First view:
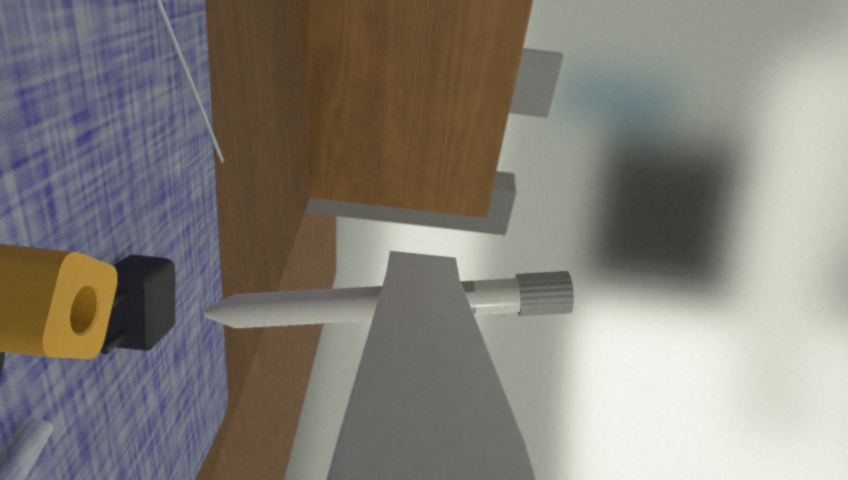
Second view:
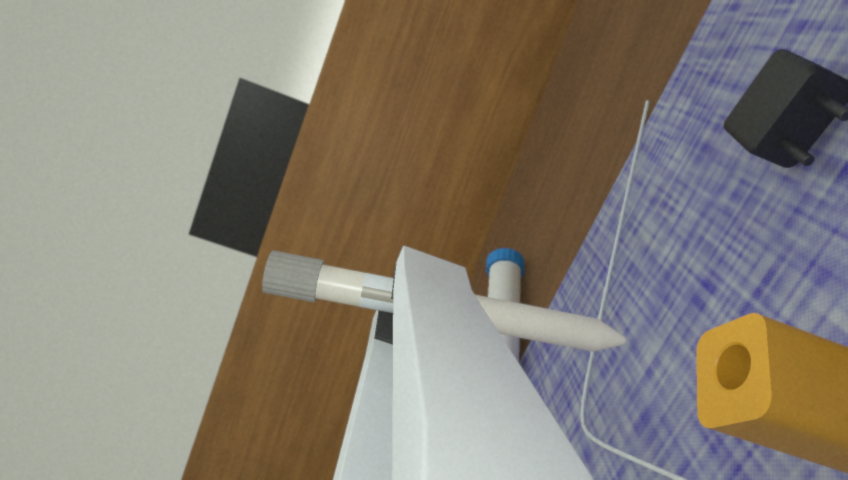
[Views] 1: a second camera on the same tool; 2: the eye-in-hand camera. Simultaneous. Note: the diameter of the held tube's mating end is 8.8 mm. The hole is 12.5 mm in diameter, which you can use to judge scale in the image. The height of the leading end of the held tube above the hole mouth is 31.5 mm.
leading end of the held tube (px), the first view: [205, 312]
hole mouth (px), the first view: [85, 309]
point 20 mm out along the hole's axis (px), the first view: [162, 318]
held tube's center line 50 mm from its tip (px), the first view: [397, 301]
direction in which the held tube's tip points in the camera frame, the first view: [-1.00, 0.06, 0.02]
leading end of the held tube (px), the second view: [623, 340]
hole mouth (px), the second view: [731, 366]
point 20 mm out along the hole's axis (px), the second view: [667, 343]
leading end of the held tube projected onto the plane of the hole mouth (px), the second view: [724, 375]
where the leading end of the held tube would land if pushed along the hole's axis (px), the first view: [83, 299]
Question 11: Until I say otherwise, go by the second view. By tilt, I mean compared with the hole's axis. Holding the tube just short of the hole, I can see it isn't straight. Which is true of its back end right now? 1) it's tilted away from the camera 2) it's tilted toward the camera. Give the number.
1
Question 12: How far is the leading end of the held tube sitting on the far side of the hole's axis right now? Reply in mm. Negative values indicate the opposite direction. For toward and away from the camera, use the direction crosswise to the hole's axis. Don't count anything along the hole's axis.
1.3
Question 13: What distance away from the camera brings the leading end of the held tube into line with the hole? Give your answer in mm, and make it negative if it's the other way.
-1.3
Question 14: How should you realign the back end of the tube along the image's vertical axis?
Tilt it up
